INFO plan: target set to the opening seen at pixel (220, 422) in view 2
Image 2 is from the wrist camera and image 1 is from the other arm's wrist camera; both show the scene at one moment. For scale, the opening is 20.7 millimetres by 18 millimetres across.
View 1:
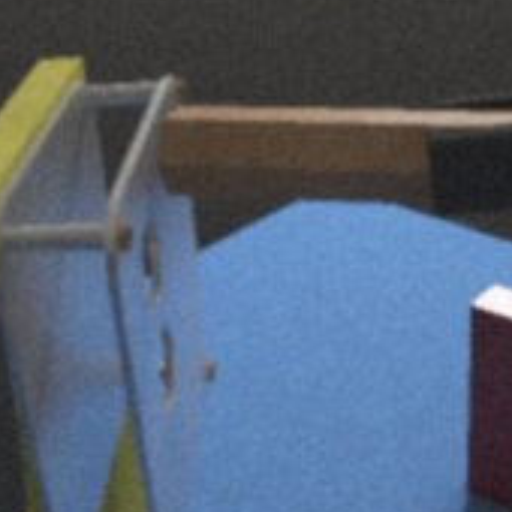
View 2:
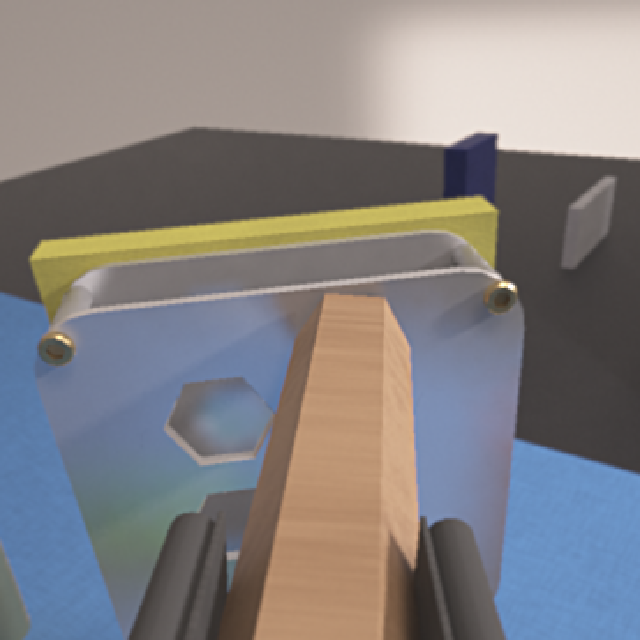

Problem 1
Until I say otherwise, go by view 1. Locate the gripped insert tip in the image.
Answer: (170, 150)

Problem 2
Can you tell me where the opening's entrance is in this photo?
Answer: (152, 264)

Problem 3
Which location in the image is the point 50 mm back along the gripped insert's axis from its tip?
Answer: (391, 156)

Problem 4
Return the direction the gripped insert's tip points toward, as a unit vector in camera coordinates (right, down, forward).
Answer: [-0.97, -0.03, 0.24]

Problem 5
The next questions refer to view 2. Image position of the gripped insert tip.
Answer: (352, 340)

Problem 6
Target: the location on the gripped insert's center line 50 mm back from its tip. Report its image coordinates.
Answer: (333, 526)

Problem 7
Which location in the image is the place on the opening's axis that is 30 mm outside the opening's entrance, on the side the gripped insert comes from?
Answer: (220, 525)

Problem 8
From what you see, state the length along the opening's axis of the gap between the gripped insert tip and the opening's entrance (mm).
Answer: 2.1 mm

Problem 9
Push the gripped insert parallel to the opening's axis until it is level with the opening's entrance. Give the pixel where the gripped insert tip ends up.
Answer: (350, 335)

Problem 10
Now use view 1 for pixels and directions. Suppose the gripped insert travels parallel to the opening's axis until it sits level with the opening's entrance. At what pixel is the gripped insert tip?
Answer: (161, 151)

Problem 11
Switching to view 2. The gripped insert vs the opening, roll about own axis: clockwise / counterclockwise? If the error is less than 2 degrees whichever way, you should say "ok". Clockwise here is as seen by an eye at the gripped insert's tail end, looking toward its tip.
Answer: Clockwise

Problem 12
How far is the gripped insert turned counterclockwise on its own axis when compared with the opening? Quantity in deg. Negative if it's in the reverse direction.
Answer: -5.8

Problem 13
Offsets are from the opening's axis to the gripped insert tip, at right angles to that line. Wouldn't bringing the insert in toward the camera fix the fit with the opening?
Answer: No

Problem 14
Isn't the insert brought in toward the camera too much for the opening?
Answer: Yes

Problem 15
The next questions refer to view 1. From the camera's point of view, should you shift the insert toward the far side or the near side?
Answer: The near side
